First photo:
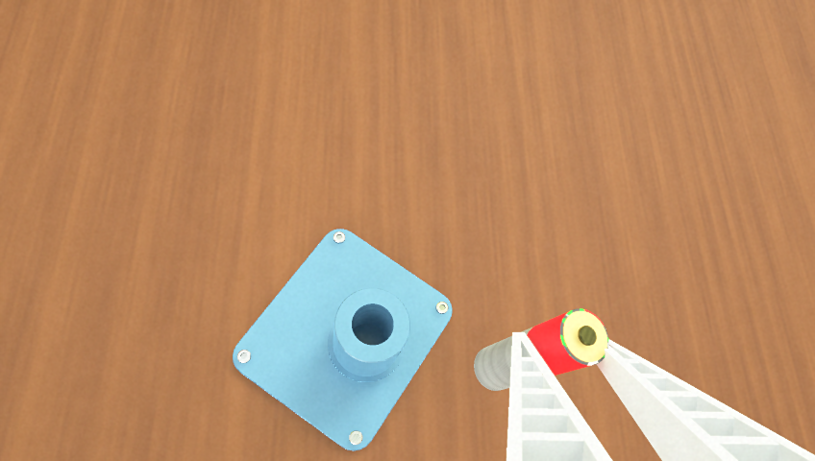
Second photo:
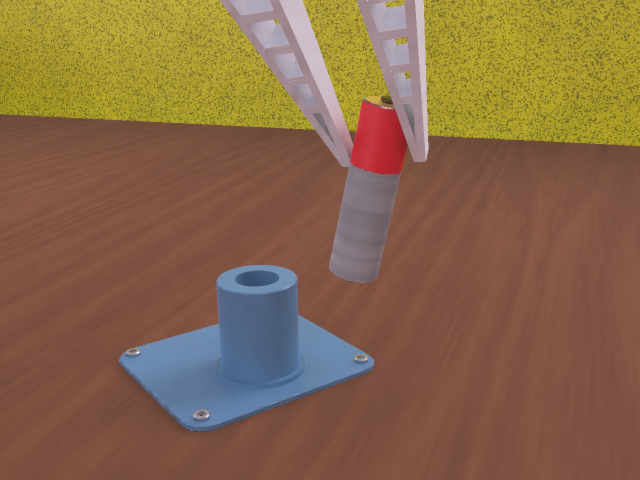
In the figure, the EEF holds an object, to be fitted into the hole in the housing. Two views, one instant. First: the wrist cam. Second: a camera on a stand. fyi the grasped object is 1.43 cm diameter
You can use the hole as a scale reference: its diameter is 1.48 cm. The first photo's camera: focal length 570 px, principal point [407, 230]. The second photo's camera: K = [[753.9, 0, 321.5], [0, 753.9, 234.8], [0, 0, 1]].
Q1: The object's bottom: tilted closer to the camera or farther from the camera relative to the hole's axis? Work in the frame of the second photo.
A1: farther
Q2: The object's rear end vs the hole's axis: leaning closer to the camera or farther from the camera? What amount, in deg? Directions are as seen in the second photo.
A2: closer, 4°
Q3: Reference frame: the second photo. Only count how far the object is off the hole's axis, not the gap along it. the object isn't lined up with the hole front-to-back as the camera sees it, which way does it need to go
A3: back, away from the camera
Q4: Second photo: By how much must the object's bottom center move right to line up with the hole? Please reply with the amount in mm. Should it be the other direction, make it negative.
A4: -30
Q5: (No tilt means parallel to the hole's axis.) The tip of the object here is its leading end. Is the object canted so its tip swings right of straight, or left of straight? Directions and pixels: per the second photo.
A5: Left
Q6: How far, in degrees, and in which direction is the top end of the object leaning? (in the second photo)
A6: 11° to the right
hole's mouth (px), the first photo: [372, 324]
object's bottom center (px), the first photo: [493, 368]
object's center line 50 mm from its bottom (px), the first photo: [585, 336]
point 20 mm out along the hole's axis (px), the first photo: [377, 309]
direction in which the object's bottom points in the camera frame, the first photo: [-0.33, 0.37, 0.87]
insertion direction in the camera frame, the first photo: [-0.13, 0.38, 0.91]
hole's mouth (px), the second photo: [257, 278]
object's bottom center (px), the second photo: [353, 272]
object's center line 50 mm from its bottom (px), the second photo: [389, 102]
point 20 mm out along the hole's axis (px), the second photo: [254, 220]
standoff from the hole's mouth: 13 mm
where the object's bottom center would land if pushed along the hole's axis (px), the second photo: [353, 312]
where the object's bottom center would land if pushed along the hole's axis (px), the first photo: [483, 374]
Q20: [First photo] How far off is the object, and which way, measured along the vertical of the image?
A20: 16 mm toward the bottom
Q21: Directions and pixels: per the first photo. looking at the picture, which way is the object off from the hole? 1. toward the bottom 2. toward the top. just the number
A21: 1
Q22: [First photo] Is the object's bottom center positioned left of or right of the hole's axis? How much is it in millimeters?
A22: right, 39 mm
